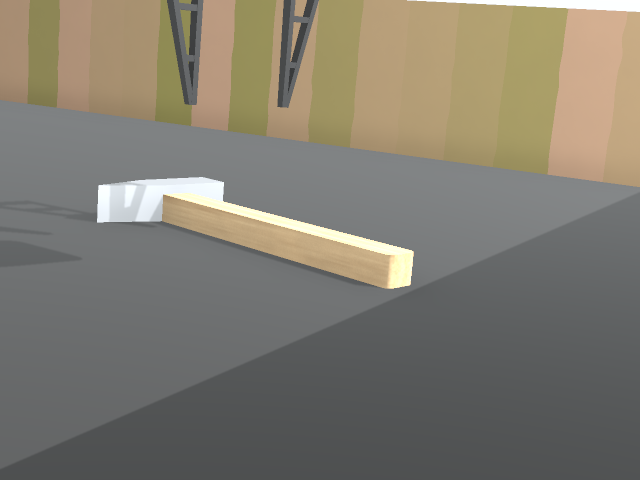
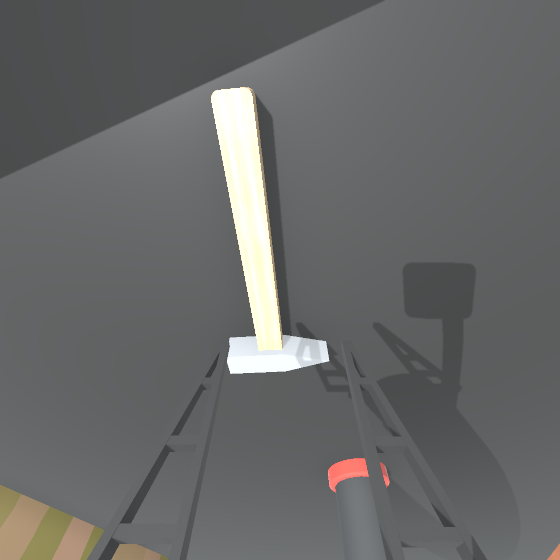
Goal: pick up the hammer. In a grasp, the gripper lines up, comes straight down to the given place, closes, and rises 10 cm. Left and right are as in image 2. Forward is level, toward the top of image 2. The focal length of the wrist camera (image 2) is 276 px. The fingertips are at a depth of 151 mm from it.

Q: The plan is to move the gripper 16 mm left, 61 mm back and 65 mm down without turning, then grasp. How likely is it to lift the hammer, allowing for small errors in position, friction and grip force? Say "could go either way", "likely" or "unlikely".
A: could go either way

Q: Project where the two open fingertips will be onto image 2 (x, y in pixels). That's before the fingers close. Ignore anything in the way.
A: [230, 334] and [300, 334]

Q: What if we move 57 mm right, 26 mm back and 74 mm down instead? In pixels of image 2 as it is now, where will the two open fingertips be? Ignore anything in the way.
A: [316, 297] and [391, 297]

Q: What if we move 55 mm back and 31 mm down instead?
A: [243, 363] and [325, 363]

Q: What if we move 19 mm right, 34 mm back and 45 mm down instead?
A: [269, 329] and [350, 329]

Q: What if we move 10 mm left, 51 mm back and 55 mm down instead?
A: [234, 335] and [309, 335]
